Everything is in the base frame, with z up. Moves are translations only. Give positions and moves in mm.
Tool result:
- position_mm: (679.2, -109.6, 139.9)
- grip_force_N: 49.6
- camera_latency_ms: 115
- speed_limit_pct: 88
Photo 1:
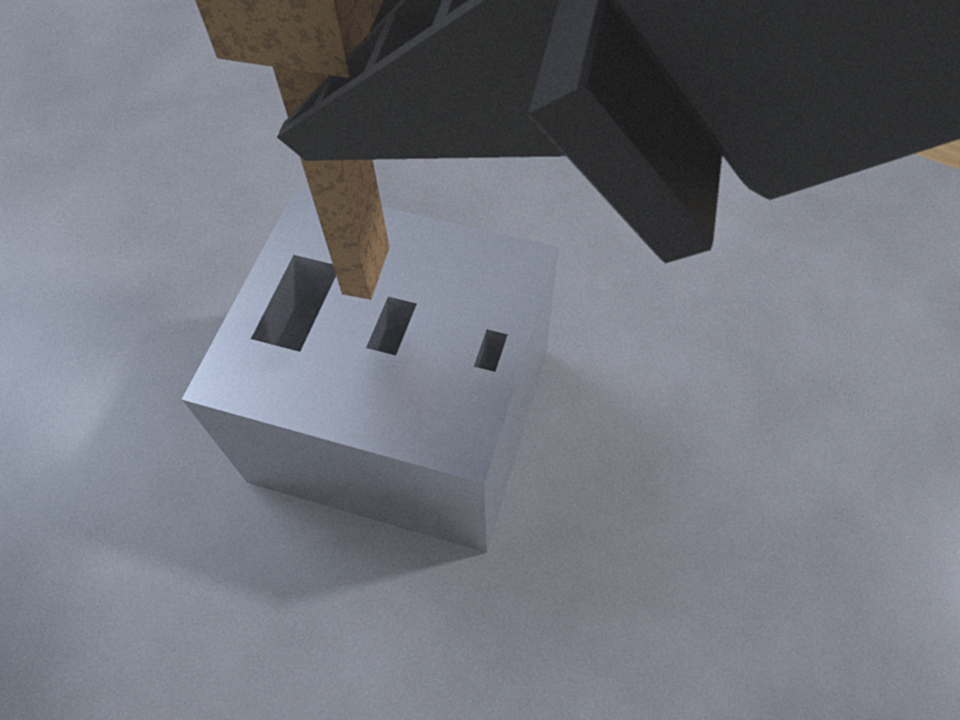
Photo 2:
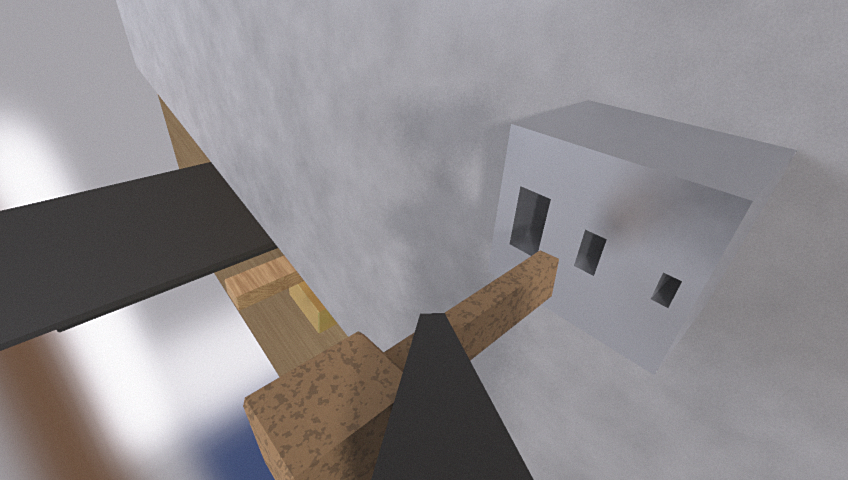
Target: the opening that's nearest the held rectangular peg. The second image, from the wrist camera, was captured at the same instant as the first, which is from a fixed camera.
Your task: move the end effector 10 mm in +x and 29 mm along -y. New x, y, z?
(689.2, -138.6, 139.9)
